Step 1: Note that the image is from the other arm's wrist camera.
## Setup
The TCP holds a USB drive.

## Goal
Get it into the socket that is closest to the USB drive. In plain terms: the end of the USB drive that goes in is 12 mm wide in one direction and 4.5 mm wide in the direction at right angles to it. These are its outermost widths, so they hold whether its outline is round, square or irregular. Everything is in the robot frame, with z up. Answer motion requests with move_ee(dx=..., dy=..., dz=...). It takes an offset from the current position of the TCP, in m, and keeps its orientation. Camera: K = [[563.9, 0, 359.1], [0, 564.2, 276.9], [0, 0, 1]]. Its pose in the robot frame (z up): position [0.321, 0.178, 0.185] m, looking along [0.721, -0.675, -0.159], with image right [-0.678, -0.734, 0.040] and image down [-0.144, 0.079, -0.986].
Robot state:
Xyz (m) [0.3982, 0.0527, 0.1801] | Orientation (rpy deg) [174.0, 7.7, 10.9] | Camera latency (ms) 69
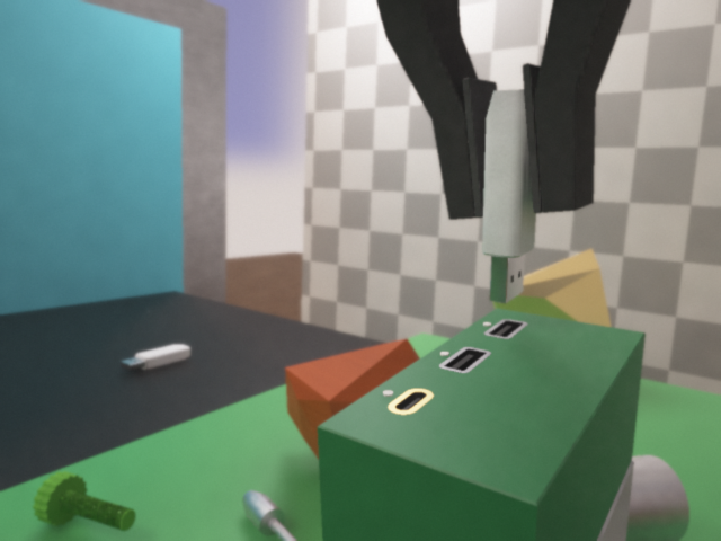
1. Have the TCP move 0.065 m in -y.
move_ee(dx=0.0000, dy=-0.0650, dz=0.0000)
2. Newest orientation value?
[174.0, 7.7, 10.9]
